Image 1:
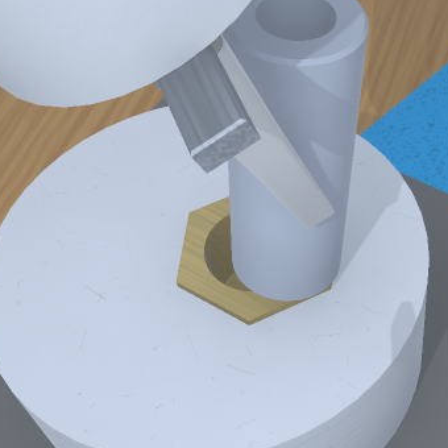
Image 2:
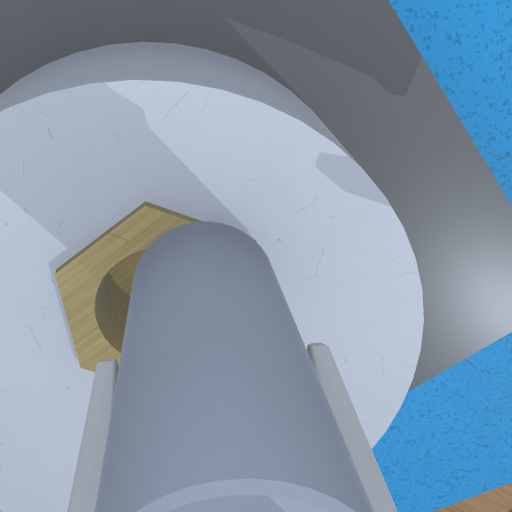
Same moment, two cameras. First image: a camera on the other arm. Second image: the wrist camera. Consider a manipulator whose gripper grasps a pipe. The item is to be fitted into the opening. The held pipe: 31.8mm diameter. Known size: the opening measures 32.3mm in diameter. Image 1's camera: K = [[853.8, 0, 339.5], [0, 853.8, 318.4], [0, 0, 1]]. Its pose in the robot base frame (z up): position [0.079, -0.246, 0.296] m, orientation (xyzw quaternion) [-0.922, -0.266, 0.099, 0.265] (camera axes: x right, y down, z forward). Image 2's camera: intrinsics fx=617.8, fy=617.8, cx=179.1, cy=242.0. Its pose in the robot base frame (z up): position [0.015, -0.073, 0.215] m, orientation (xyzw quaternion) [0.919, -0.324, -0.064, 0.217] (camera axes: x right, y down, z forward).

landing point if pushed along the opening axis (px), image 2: (203, 283)
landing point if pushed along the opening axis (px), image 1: (287, 262)
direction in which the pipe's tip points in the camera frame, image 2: [-0.01, -0.32, 0.95]
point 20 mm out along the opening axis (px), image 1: (248, 203)
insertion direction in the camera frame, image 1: [0.04, 0.54, 0.84]
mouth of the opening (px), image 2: (164, 309)
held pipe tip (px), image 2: (203, 289)
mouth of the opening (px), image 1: (257, 247)
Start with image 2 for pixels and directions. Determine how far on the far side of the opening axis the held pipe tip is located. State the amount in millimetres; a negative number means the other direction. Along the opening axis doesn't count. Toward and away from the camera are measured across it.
-6
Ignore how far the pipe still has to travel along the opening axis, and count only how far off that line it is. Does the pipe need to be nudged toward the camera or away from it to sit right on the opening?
Away from it
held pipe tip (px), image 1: (286, 257)
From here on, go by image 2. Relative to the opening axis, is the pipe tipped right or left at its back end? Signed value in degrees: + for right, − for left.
0
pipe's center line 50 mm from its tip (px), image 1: (291, 126)
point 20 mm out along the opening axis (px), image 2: (164, 362)
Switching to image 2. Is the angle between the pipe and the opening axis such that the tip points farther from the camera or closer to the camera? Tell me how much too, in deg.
farther, 7 degrees
